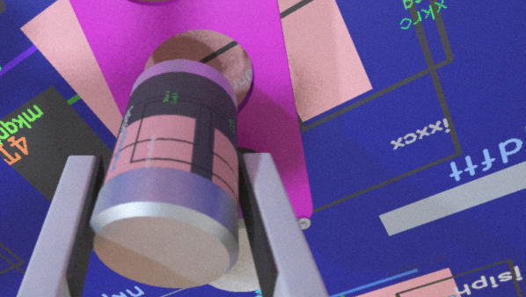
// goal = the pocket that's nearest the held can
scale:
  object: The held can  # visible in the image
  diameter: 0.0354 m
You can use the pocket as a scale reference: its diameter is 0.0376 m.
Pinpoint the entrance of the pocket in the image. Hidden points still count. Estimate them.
(198, 83)
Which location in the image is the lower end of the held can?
(183, 100)
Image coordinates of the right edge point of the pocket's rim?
(254, 79)
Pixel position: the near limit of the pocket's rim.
(194, 29)
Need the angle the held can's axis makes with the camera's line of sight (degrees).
39°
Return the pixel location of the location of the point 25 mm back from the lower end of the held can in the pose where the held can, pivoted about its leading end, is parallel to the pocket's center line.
(185, 143)
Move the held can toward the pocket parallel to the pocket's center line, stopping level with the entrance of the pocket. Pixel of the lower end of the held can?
(183, 96)
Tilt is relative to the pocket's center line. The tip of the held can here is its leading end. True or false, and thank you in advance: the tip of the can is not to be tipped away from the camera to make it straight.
False
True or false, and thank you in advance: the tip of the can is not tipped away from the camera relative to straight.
True
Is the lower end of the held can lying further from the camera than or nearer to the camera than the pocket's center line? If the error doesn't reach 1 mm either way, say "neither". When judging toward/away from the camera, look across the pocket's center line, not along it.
further
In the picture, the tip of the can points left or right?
right
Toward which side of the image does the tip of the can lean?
Right
